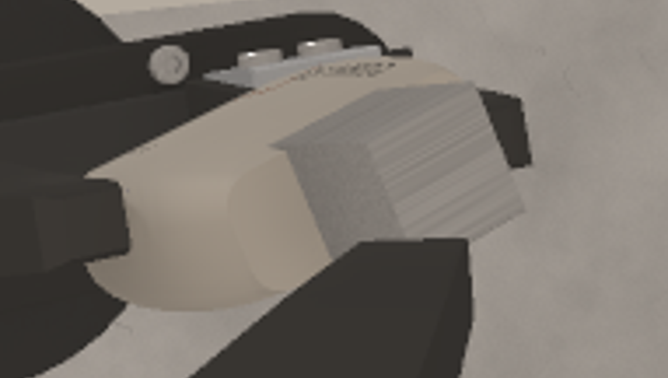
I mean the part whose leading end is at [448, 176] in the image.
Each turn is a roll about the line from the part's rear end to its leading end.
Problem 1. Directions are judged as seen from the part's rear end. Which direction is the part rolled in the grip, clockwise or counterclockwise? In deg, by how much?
14° clockwise

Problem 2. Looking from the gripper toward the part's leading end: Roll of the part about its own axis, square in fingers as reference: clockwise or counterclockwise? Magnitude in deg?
14° clockwise

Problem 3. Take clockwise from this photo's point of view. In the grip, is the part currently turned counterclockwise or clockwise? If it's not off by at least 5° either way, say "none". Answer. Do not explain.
counterclockwise

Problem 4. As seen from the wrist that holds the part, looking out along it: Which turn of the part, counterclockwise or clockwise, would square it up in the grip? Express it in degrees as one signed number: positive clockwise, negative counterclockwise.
-14
